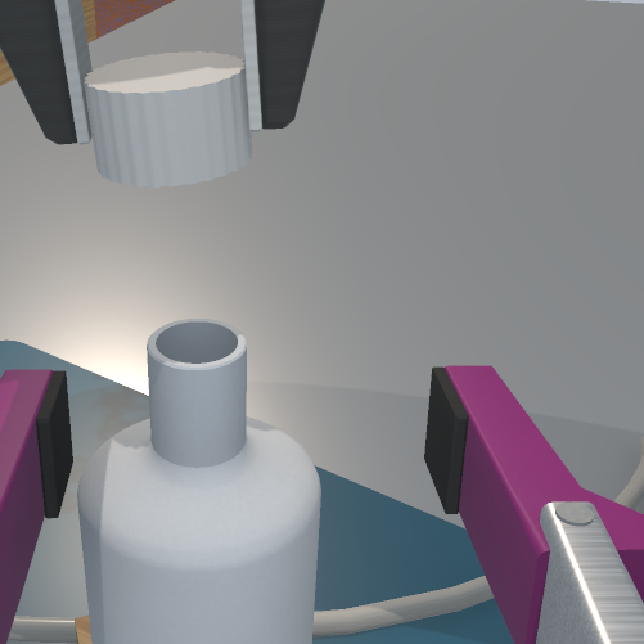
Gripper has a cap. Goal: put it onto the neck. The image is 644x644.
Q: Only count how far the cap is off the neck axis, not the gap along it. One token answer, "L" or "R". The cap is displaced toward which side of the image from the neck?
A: L

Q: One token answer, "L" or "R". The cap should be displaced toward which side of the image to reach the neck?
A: R

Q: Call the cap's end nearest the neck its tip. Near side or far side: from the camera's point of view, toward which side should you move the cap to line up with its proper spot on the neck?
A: Far side

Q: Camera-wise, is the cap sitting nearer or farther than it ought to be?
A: nearer

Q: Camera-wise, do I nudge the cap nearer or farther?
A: farther

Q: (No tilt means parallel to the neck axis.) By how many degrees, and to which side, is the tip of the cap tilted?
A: 5° to the right

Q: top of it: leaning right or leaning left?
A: left

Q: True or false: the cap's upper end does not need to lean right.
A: false
